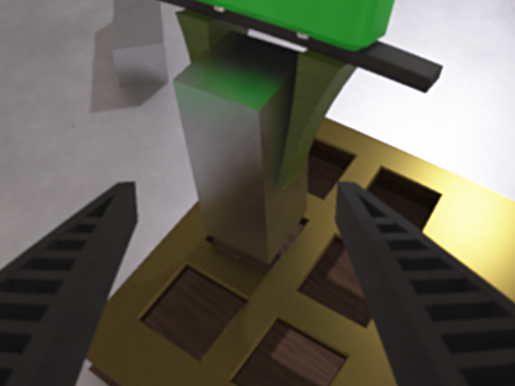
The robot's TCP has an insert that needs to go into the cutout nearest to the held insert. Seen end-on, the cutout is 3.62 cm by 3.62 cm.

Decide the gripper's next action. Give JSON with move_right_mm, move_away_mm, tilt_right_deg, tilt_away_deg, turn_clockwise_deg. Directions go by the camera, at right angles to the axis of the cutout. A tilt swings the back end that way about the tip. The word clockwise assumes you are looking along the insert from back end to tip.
{"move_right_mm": 0.1, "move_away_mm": 0.1, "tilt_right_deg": 0, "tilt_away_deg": 0, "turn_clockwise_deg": 2}
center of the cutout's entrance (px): [257, 229]
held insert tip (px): [256, 221]
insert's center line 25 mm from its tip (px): [253, 189]
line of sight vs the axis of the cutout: 35.2 degrees
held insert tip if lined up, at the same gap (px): [256, 221]
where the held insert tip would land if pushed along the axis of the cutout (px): [257, 229]
